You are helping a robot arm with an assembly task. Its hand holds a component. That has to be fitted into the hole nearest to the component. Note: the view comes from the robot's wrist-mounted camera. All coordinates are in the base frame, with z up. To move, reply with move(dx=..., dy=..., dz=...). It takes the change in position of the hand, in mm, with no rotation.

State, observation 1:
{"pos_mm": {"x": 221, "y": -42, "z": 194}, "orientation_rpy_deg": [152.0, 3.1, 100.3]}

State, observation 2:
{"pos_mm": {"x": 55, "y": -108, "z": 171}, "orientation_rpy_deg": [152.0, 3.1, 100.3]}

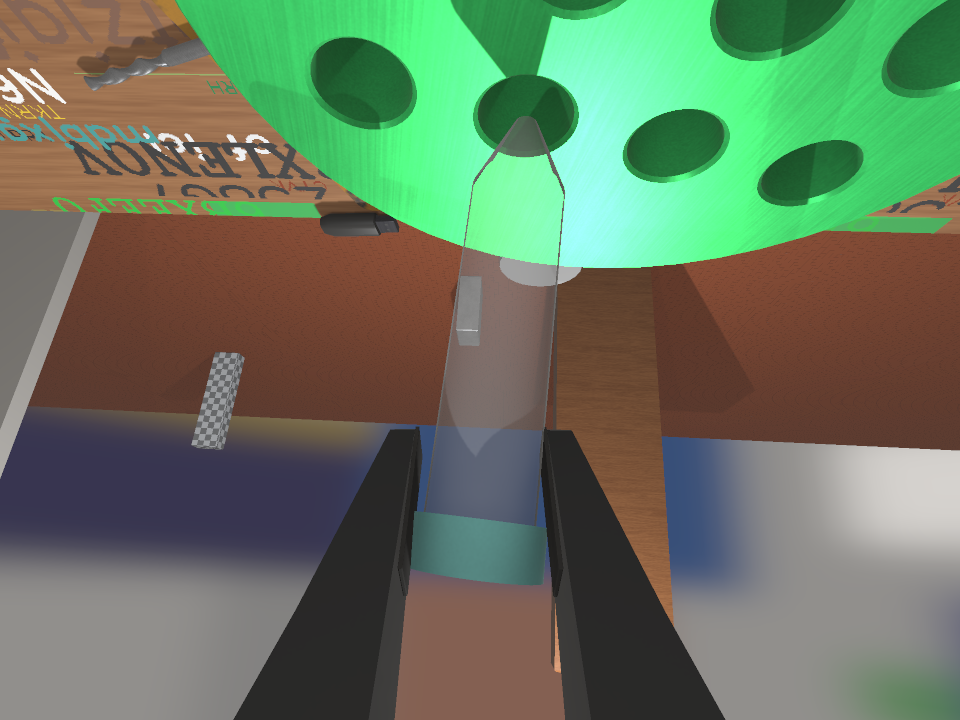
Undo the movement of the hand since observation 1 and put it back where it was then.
move(dx=166, dy=66, dz=23)
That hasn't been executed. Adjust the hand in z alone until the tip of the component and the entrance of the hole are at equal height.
move(dx=0, dy=0, dz=-7)
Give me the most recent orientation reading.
[152.0, 3.1, 100.3]
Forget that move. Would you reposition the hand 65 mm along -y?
move(dx=0, dy=-65, dz=0)
